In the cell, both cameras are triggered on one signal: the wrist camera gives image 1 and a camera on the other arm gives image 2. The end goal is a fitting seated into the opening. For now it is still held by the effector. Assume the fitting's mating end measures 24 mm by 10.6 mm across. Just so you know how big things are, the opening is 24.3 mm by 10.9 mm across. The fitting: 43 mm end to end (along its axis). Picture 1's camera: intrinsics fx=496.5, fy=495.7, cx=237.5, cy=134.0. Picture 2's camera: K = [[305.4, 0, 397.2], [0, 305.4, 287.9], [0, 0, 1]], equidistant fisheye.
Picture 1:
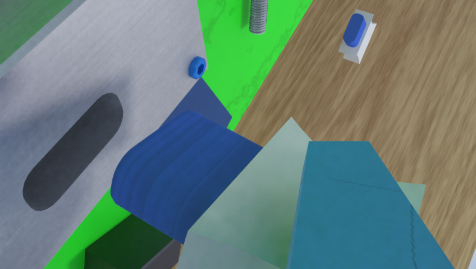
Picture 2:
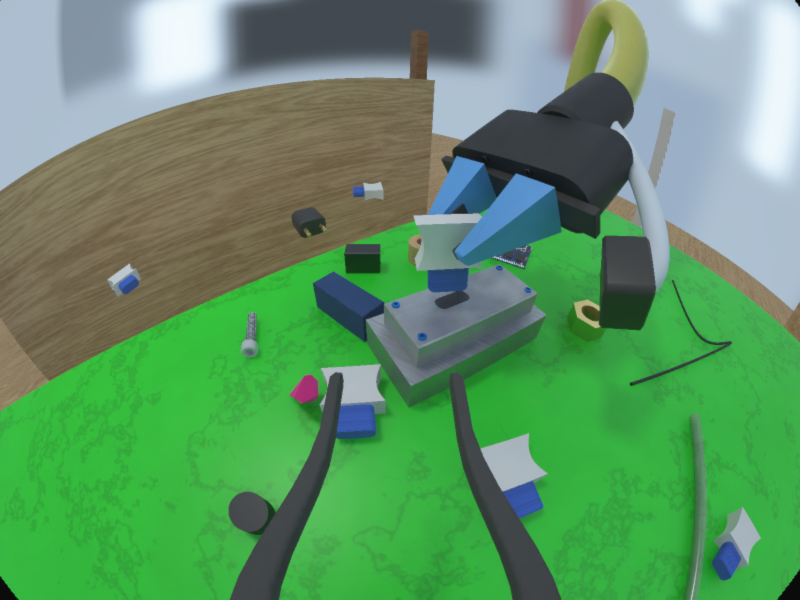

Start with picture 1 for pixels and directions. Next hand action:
Swing the fitting's rear end 3° up in the image and 7° towards the camera, pivoting on its tip. Turn it 27° counterclockwise, as seen from its rear end. Shift the fitting 5.7 mm down in the image and 2.1 mm towards the camera. Then slide it straight in.

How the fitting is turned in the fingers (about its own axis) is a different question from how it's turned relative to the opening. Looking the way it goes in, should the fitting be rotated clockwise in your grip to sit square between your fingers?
No

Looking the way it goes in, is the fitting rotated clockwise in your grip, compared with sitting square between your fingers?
Yes
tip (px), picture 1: (153, 151)
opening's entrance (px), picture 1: (77, 150)
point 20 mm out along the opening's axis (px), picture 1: (170, 198)
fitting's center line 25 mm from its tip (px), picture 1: (281, 223)
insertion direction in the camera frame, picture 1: [-0.86, -0.38, 0.34]
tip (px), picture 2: (447, 287)
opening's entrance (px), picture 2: (452, 299)
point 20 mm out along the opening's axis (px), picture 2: (456, 273)
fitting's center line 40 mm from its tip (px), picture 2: (449, 224)
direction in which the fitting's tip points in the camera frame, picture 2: [0.05, 0.85, 0.52]
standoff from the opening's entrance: 12.2 mm
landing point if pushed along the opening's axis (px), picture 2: (444, 302)
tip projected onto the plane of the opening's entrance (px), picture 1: (99, 125)

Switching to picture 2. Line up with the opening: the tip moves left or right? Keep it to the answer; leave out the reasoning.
right

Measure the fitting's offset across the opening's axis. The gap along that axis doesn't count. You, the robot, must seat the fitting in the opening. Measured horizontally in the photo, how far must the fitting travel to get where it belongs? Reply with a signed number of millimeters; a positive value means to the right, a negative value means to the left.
+4.4 mm
